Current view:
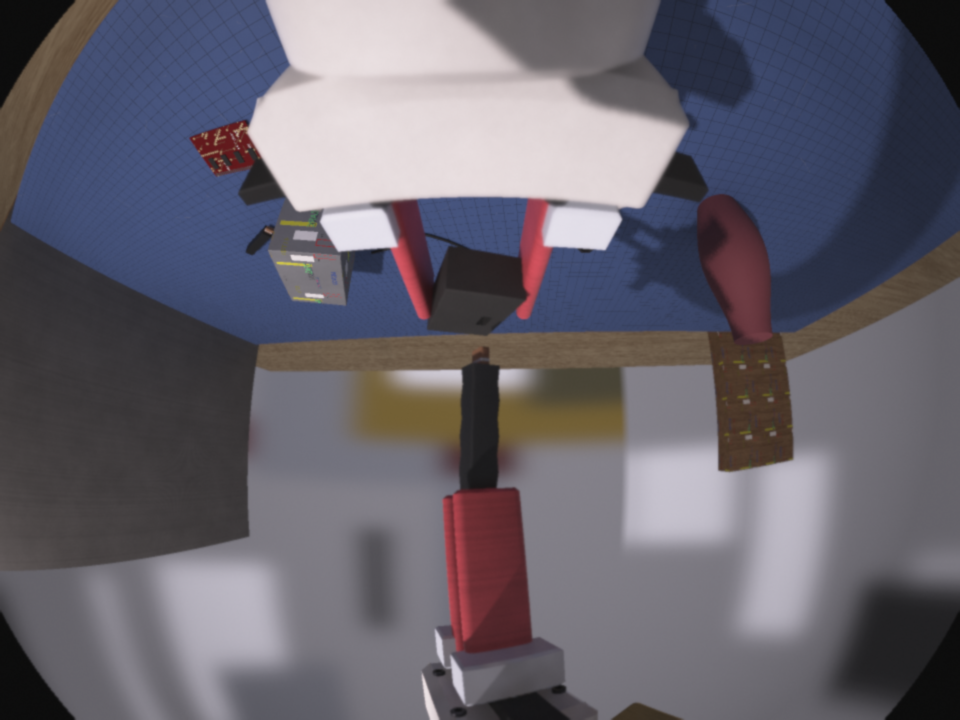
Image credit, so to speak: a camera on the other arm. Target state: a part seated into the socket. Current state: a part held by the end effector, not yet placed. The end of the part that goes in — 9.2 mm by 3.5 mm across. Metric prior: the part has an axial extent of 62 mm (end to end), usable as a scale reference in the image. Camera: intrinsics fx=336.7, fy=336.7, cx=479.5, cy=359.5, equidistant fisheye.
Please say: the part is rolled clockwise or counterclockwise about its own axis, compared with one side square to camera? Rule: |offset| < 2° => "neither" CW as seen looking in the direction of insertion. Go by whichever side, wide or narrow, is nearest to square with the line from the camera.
clockwise
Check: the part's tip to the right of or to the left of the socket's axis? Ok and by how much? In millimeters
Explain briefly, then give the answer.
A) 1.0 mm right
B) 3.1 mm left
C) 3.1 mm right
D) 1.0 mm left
Tip at x=480, y=349, socket at x=483, y=321
Gap along the axis ≈ 11.9 mm
Pushed straight in, it lands at x=481, y=318
Its miss has a component of 2.6 px left
Scale that way ≈ 2.64 px/mm
Offset = 2.6 / 2.64 = 1.0 mm
Answer: D
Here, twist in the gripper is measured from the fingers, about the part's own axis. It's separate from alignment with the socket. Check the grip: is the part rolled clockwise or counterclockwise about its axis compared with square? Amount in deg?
clockwise, 8°
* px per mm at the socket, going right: 2.6
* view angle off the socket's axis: 71°
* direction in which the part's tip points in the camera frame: [0.02, -0.97, 0.22]
